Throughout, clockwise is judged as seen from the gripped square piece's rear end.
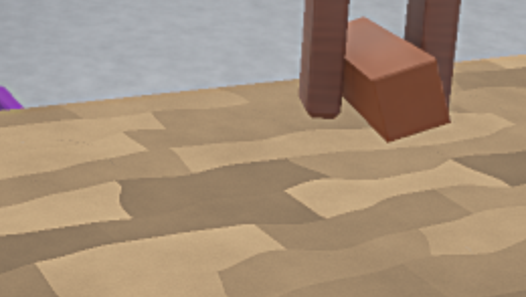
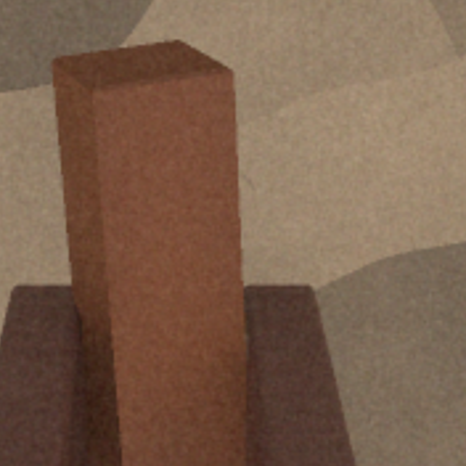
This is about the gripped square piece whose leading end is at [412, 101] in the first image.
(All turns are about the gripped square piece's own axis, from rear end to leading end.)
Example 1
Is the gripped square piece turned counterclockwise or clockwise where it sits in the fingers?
clockwise

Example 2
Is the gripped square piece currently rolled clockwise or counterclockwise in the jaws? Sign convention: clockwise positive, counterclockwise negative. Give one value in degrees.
20
